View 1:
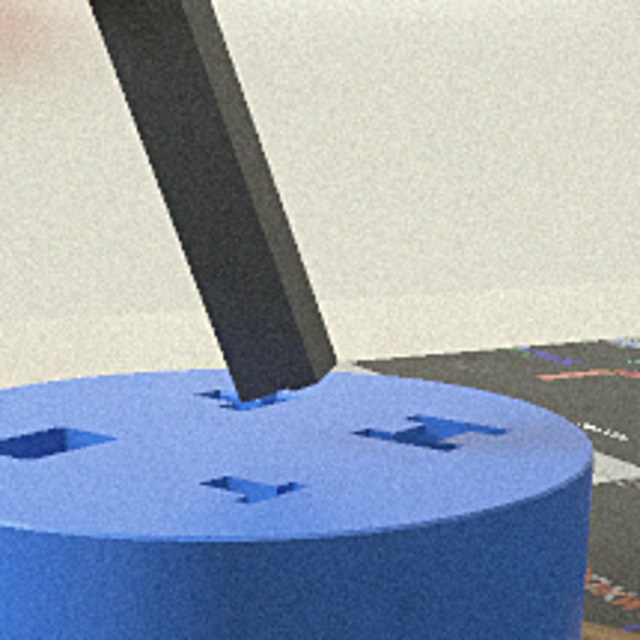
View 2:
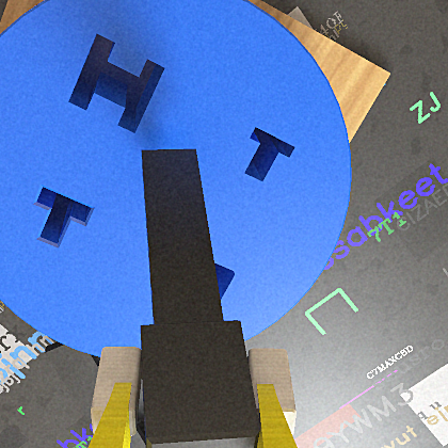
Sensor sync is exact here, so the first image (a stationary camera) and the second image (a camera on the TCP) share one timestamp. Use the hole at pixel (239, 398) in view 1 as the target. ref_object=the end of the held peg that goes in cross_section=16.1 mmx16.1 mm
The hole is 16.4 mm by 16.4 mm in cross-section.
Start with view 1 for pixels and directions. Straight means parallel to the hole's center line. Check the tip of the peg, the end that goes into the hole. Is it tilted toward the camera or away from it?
Toward the camera

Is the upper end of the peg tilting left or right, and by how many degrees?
Left, 19.8 degrees

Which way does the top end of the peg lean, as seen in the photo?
Left

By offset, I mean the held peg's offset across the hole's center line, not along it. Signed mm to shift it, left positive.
8.8 mm

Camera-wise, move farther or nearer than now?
Farther

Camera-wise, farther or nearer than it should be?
Nearer

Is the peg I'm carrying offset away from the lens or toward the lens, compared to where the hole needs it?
It's offset toward the lens.
